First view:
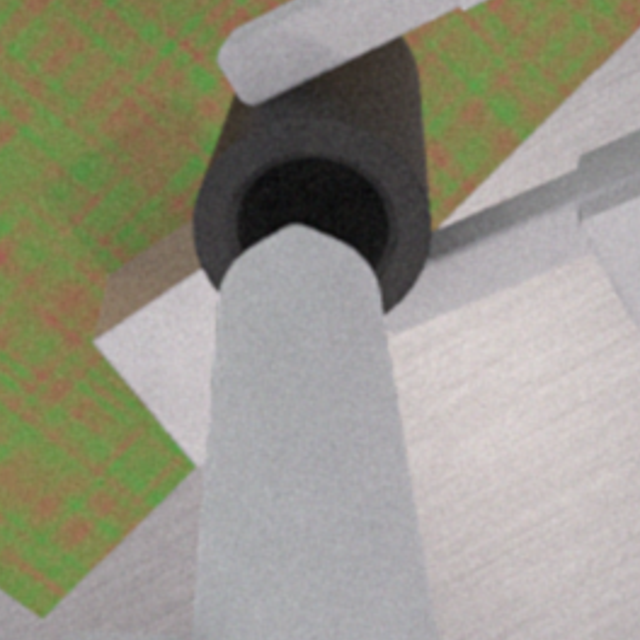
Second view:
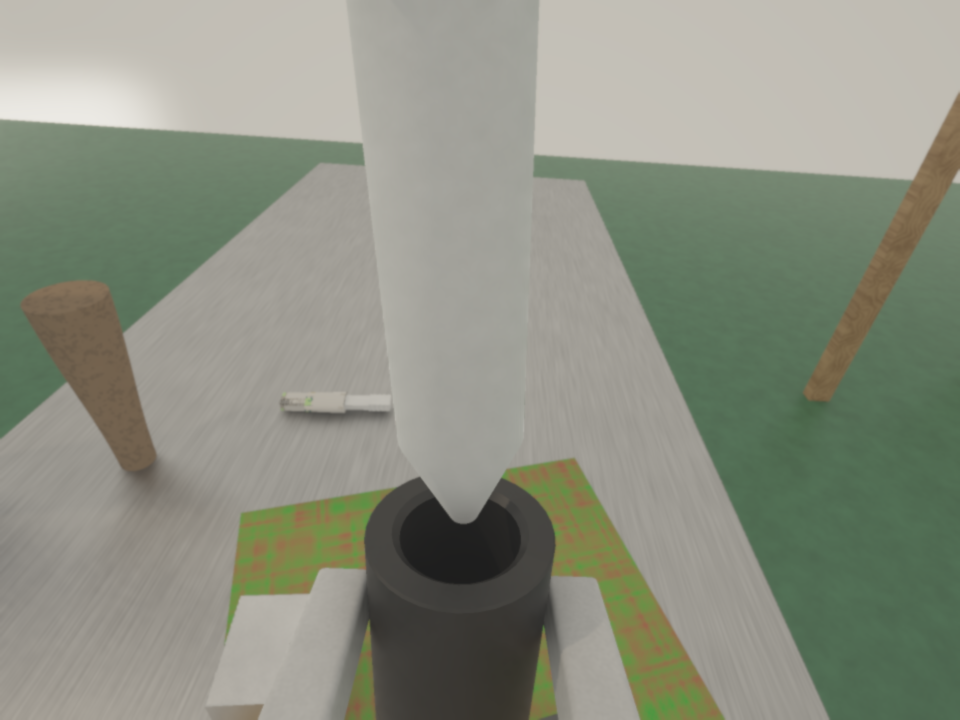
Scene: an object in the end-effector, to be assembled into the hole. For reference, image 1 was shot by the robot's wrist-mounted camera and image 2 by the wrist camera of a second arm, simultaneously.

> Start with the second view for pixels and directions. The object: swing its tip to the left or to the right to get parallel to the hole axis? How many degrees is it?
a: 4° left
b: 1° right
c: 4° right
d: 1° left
a

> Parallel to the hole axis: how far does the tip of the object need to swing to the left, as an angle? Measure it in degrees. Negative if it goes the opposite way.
4

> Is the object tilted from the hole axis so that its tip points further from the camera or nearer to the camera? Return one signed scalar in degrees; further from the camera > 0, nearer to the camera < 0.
4

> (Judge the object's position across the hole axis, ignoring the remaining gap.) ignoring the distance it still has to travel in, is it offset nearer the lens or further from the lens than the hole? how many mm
further from the lens, 2 mm

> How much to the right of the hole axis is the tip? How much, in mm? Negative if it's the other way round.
0

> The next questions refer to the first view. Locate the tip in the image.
(296, 241)

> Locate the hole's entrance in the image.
(312, 232)

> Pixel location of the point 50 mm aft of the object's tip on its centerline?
(306, 455)

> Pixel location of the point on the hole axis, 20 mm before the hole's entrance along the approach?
(303, 298)

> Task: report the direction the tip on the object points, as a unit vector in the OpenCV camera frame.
[-0.11, -0.33, 0.94]

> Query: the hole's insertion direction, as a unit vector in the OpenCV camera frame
[-0.02, -0.31, 0.95]

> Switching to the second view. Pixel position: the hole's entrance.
(460, 528)

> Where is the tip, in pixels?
(464, 512)

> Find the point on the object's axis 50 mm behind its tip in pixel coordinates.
(453, 244)

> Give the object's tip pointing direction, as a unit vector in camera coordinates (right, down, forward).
[0.01, 0.87, 0.50]

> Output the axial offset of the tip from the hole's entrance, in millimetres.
2 mm

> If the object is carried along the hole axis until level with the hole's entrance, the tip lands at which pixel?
(463, 519)

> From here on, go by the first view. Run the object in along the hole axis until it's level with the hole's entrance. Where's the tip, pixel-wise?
(297, 236)

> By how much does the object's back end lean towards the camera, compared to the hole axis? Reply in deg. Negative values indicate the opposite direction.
0

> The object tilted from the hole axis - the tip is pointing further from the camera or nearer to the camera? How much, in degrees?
0°
